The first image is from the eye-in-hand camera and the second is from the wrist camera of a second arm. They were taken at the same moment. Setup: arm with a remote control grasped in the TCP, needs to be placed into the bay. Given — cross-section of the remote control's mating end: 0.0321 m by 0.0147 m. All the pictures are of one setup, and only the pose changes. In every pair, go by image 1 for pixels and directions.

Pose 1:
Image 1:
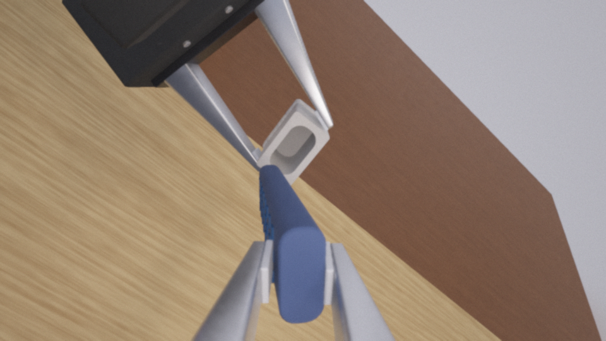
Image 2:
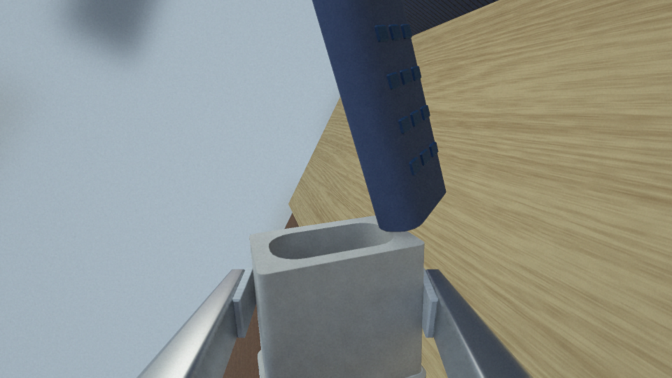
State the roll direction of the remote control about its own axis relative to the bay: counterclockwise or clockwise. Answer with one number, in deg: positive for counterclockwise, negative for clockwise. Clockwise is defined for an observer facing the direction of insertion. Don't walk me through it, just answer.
36
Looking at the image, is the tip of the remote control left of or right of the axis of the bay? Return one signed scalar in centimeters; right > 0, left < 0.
-1.0
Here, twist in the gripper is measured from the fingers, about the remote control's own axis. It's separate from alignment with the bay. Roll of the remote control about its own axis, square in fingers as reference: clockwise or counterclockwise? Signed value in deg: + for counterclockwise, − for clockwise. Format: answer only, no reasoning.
1
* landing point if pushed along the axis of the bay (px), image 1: (270, 185)

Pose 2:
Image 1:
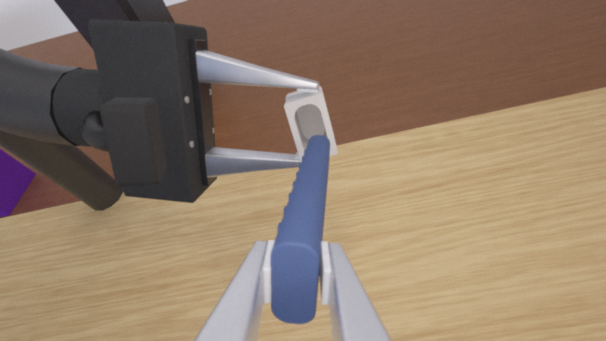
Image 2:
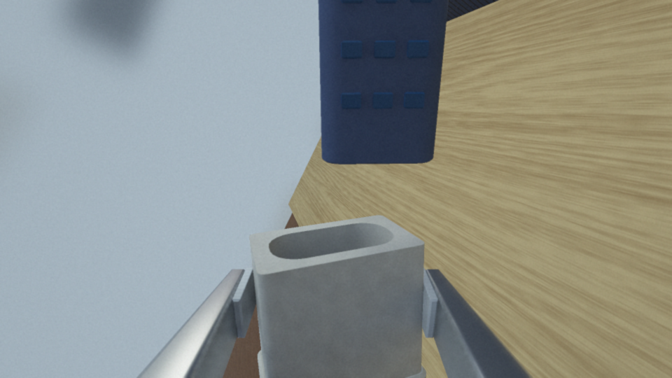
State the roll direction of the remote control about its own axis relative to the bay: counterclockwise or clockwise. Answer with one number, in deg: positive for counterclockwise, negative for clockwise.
-18
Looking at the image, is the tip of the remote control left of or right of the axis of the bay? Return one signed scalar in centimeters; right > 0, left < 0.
0.4
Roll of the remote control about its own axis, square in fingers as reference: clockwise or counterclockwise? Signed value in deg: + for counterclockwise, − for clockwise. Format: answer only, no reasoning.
0
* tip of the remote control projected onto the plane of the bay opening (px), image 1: (317, 148)
